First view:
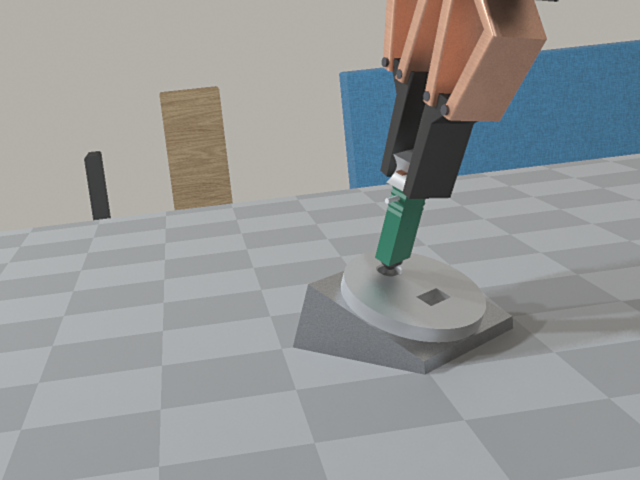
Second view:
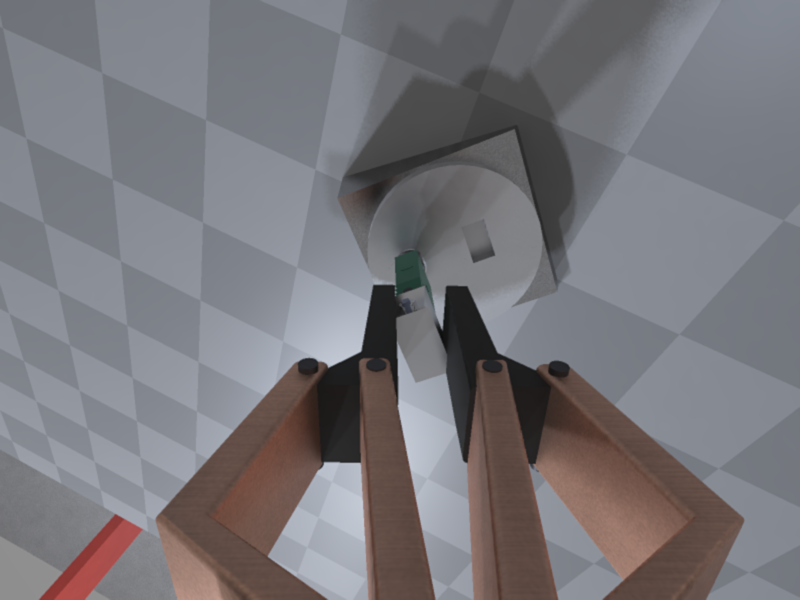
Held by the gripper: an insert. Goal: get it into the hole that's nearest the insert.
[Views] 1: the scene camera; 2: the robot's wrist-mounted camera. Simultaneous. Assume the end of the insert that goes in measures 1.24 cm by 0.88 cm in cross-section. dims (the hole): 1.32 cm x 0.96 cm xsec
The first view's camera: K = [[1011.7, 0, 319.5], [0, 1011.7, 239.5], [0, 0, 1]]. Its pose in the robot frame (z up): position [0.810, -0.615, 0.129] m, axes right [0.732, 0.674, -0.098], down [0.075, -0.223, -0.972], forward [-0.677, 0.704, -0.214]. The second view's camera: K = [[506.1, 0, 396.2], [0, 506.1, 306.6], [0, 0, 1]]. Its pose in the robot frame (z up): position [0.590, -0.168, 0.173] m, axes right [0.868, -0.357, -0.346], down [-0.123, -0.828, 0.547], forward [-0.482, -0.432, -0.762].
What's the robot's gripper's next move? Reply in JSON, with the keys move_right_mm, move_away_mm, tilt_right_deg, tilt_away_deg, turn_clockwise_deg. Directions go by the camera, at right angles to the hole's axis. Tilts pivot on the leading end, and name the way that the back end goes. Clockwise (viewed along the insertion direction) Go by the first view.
{"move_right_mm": -0.1, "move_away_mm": 0.1, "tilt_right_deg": 0, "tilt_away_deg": 0, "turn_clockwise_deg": 0}

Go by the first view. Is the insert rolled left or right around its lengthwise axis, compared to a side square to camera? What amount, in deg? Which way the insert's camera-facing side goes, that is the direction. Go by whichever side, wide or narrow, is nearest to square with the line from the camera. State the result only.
left, 33°

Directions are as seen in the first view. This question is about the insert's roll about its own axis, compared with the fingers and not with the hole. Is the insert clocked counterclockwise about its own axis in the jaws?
yes
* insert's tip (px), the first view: [390, 267]
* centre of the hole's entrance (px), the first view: [389, 269]
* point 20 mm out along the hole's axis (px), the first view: [398, 234]
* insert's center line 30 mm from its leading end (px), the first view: [404, 213]
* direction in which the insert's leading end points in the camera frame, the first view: [-0.19, 0.87, 0.46]
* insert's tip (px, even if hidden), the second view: [412, 266]
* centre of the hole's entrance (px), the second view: [411, 265]
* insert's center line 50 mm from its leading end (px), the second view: [419, 328]
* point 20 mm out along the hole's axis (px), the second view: [414, 286]
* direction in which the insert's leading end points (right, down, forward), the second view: [-0.02, -0.46, 0.89]
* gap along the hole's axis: 1 mm
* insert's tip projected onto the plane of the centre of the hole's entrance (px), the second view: [412, 265]
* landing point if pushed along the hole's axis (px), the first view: [389, 269]
